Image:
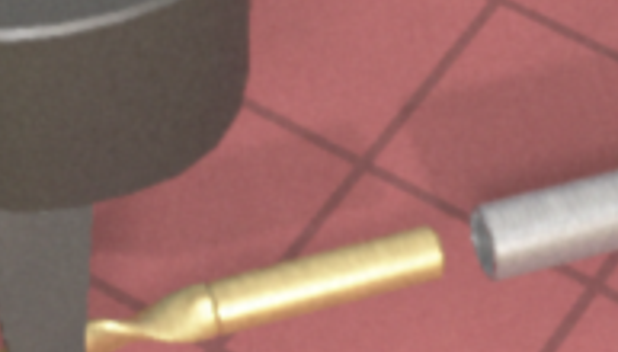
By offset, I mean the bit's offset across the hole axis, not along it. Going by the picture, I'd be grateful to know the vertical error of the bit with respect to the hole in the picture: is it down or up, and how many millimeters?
Up, 1 mm

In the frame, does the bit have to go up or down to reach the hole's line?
It has to go down in the frame.

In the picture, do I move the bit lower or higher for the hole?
Move it lower in the picture.
